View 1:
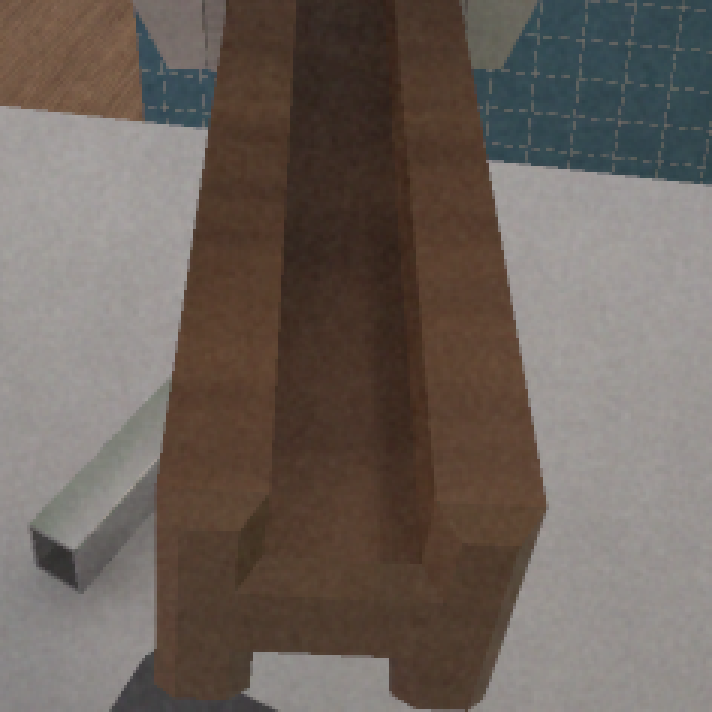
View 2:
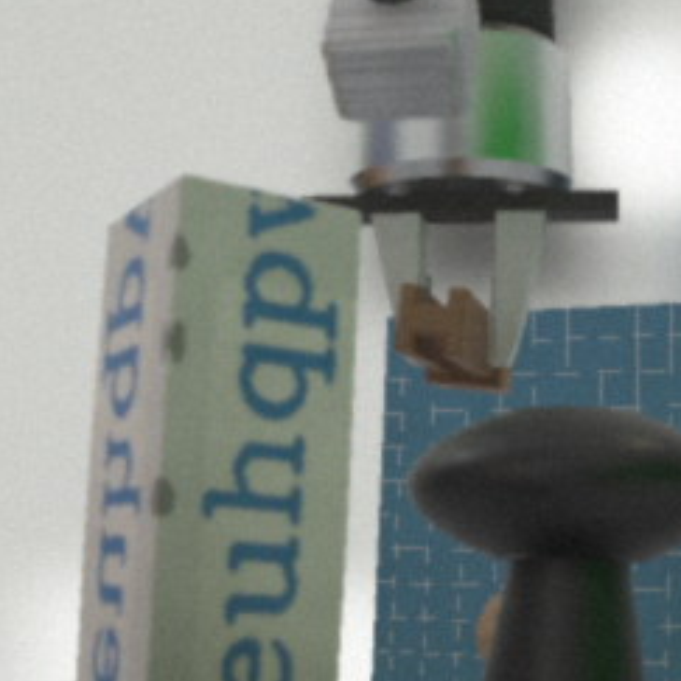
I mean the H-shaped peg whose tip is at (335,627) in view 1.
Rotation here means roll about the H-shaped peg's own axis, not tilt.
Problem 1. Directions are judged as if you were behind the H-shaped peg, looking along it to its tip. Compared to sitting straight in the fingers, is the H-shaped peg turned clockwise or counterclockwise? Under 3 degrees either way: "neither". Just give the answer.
counterclockwise
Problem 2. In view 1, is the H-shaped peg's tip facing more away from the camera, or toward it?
toward
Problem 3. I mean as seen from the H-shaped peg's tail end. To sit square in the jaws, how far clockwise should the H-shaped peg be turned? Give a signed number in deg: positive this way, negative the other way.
5
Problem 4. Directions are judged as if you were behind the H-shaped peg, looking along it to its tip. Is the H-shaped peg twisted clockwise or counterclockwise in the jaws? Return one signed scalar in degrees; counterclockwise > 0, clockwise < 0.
5
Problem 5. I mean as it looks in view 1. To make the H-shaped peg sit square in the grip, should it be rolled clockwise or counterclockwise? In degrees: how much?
5 degrees counterclockwise
